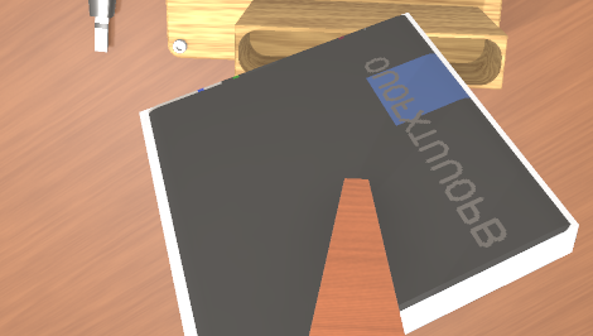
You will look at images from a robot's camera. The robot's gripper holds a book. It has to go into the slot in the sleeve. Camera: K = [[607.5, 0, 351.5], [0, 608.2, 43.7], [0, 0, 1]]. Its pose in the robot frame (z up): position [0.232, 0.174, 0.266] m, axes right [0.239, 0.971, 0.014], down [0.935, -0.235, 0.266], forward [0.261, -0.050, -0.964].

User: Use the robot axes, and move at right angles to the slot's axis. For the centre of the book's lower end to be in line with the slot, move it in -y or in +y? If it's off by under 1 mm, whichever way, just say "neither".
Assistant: +y
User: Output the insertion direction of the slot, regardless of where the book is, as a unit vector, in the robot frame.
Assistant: [0.00, 0.00, -1.00]
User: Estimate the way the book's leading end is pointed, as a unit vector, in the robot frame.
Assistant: [-0.47, -0.27, -0.84]
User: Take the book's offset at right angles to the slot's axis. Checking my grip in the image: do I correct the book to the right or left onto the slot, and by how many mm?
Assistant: Right, 27.1 mm
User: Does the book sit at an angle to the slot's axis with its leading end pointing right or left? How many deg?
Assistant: left, 23.6 deg
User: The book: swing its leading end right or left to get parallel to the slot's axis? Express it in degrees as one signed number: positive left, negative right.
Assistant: -23.6
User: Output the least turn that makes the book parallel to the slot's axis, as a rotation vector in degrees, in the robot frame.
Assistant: [16, -28, 0]
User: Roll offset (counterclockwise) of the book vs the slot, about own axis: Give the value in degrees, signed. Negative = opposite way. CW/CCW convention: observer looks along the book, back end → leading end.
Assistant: 15.0
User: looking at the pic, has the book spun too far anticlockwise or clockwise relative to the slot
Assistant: anticlockwise
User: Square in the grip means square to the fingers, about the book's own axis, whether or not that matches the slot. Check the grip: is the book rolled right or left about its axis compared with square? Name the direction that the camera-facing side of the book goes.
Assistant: left
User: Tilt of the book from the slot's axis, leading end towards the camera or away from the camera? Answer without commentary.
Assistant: towards
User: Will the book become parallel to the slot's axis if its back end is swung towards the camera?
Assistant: yes
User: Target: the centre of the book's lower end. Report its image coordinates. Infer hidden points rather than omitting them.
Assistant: (285, 73)
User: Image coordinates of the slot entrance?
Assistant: (370, 58)
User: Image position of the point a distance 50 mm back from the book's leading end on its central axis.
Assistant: (347, 199)
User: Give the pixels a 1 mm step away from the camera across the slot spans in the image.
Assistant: 2.8
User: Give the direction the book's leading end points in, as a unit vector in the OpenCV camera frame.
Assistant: [-0.38, -0.60, 0.70]
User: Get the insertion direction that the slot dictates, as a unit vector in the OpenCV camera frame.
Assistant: [-0.01, -0.27, 0.96]
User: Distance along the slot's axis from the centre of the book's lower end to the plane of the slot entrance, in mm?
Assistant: 19.2 mm
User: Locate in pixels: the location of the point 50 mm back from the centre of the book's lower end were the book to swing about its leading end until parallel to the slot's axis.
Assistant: (265, 141)
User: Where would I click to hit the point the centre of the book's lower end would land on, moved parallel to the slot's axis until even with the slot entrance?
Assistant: (290, 55)
